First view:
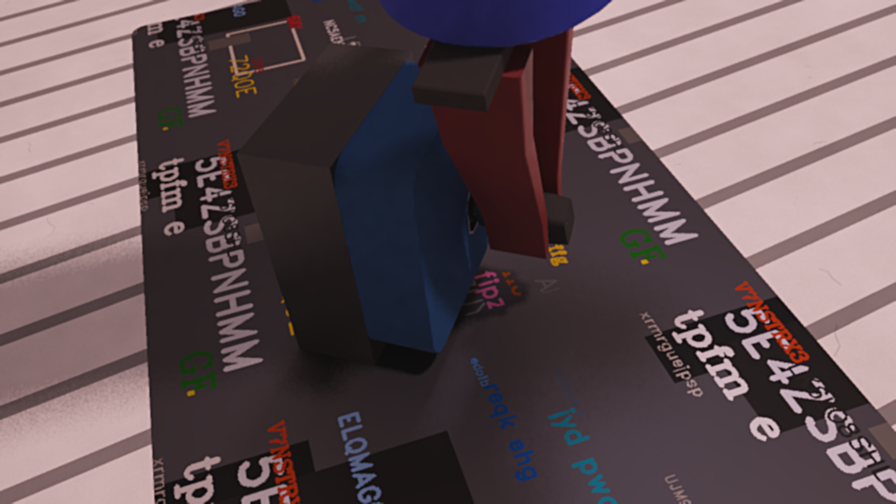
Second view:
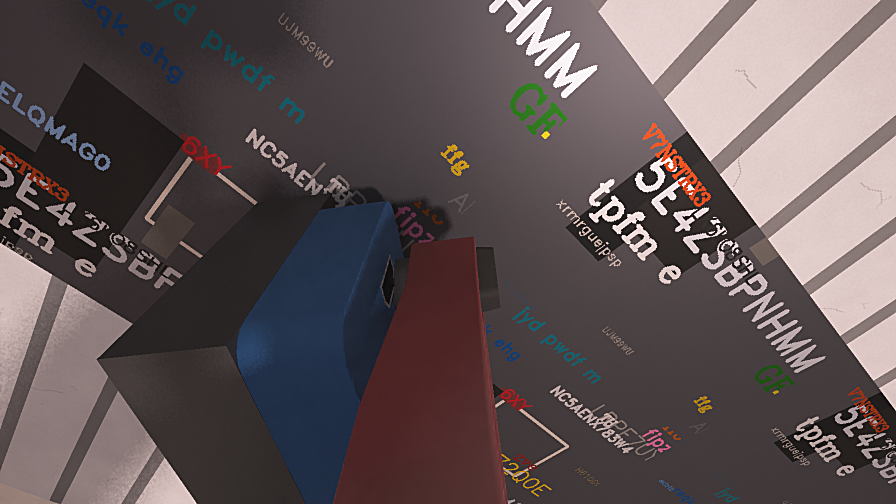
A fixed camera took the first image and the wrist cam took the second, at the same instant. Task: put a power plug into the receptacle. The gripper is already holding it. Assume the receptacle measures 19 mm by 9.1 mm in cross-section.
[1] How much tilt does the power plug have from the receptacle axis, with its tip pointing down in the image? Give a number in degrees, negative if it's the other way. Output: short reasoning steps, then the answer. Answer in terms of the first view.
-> Tip at (478, 207)
30 mm back along its center line: (558, 220)
If it were straight, that would be at (558, 220)
The difference has a component of 0.4 px up in the image
At about 2.8 px/mm, that's 0.4 / 2.8 = 0.1 mm
Its back end leans asin(0.1 / 30) = 0° that way
Answer: 0
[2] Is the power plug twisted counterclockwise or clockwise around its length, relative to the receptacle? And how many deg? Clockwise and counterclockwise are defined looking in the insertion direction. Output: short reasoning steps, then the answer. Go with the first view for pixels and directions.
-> Across its tip, its midline runs from (475, 218) to (481, 197)
Matched to the receptacle, that would run from (475, 215) to (482, 200)
So it's rolled about 24° counterclockwise
Answer: counterclockwise, 24°
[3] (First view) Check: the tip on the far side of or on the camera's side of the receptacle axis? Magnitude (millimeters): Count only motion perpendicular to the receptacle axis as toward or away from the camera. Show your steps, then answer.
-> The first view: tip at (478, 207), receptacle at (472, 210)
The second view: tip at (396, 288), receptacle at (388, 282)
Let g be the gap along the axis, d the offset away from the first view's camera, and s the offset downward in the first view
s ≈ -1.2 mm
In the first view it looks 2.1 mm out along the axis: 0.96 g + 0.27 d = 2.1
In the second view it looks 2.2 mm across the axis (down is positive): -0.98 d + 0.19 s = 2.2
Solving: g = 2.9 mm, d = -2.5 mm
Answer: camera's side, 2.5 mm
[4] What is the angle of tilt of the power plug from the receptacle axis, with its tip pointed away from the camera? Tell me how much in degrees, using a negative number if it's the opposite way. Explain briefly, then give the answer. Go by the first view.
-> If it were straight, the power plug would be seen about 75° from end-on
It's seen about 75° from end-on
Its back end leans 75 - 75 = 0°
Answer: 0
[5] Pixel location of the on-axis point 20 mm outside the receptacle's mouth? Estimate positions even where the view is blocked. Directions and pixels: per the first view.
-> (524, 218)
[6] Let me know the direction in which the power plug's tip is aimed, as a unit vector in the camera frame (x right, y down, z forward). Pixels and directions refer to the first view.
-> [-0.94, -0.17, 0.29]
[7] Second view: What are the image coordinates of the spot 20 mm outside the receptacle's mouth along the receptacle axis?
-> (446, 276)
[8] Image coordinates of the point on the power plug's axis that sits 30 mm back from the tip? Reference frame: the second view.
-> (484, 278)
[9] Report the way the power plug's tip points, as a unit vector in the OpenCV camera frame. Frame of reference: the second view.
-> [-0.99, 0.12, 0.10]
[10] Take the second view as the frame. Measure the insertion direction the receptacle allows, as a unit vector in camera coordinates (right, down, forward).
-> [-0.99, 0.12, 0.09]
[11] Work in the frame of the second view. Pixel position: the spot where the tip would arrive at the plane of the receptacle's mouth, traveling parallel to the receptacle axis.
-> (388, 289)
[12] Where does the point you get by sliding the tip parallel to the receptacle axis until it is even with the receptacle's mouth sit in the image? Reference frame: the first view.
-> (471, 206)
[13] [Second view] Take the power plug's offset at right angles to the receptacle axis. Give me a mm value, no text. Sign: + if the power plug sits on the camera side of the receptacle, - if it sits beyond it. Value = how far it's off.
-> 1.6
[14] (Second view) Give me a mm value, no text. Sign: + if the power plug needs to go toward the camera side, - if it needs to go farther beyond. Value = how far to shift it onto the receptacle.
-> -1.6
